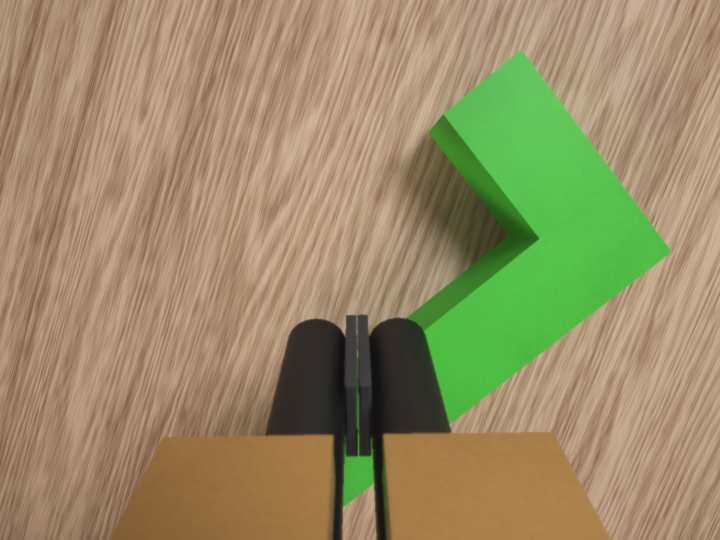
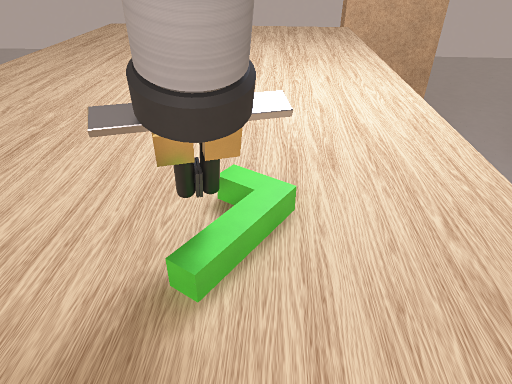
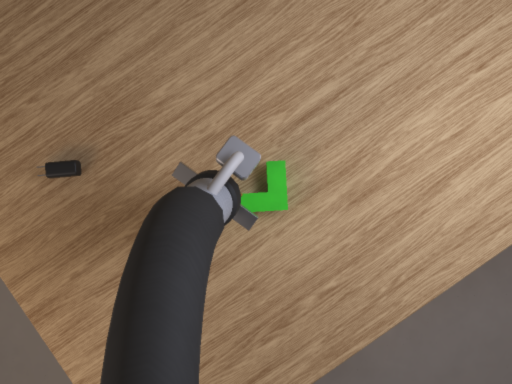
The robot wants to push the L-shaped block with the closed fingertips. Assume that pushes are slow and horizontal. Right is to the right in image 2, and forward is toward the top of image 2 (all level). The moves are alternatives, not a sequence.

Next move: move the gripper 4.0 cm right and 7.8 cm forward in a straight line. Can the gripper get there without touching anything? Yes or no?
Yes

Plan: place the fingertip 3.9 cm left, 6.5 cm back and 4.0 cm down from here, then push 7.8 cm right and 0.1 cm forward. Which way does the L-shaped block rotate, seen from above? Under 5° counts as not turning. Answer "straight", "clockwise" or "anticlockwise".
anticlockwise

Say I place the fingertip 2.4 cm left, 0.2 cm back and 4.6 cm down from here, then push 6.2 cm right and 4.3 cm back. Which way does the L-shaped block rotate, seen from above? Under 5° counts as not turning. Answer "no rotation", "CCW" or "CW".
CCW

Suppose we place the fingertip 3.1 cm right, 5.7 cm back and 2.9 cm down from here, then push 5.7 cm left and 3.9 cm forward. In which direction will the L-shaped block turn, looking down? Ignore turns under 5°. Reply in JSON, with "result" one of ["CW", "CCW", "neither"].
{"result": "CW"}

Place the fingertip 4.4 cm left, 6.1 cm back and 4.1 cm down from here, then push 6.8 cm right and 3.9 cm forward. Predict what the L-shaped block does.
It slides, and turns counterclockwise by about 25° (seen from above).

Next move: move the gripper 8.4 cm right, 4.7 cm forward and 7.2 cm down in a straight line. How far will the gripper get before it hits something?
About 3.7 cm
